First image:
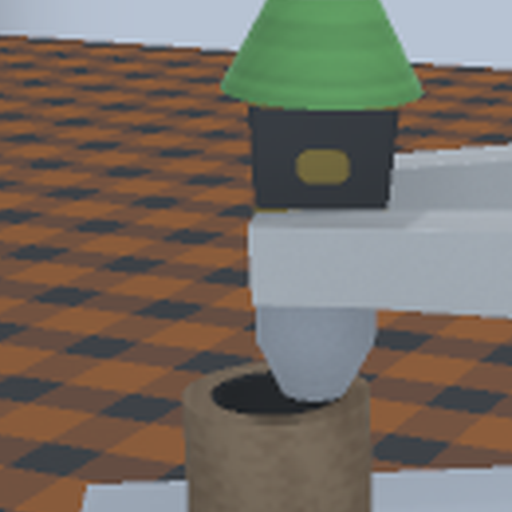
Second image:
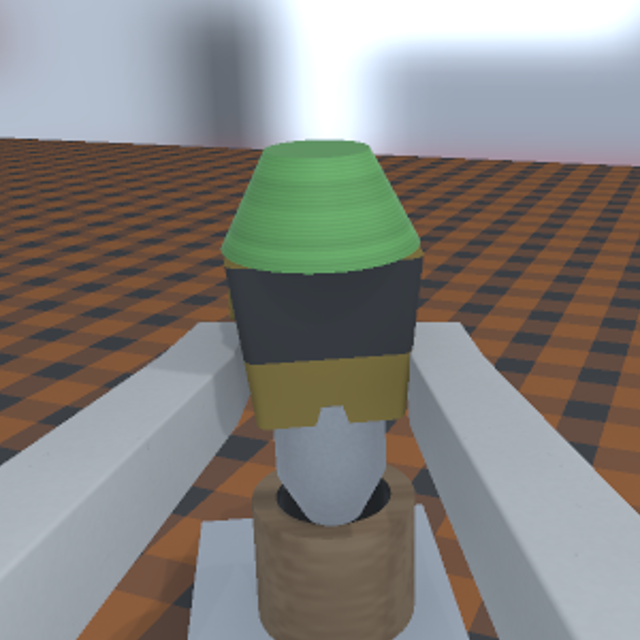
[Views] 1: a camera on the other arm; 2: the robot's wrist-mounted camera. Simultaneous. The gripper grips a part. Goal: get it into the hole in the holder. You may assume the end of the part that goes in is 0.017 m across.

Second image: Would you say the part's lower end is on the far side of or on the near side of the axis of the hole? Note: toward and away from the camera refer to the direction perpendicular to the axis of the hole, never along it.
Near side
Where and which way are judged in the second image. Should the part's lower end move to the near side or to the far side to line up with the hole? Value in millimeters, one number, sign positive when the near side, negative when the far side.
-5.4
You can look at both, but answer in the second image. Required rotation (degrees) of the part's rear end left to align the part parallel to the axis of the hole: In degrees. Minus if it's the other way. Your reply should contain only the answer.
-1
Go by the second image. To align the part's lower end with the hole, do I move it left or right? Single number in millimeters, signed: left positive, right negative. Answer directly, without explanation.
-0.1
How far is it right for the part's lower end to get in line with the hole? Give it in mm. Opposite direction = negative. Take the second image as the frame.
0.1
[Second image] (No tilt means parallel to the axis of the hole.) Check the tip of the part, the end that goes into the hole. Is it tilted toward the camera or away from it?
Away from it
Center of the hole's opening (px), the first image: (276, 392)
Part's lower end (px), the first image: (314, 389)
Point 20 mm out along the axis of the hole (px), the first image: (272, 258)
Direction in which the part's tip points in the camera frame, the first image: [-0.04, 0.96, 0.28]
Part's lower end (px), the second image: (333, 508)
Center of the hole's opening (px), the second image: (333, 493)
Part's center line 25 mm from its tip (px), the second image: (327, 365)
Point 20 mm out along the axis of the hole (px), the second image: (330, 381)
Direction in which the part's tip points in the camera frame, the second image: [0.02, 0.93, 0.36]
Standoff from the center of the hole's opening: 0.4 mm
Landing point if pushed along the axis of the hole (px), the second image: (333, 510)
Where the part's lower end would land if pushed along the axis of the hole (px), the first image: (314, 392)
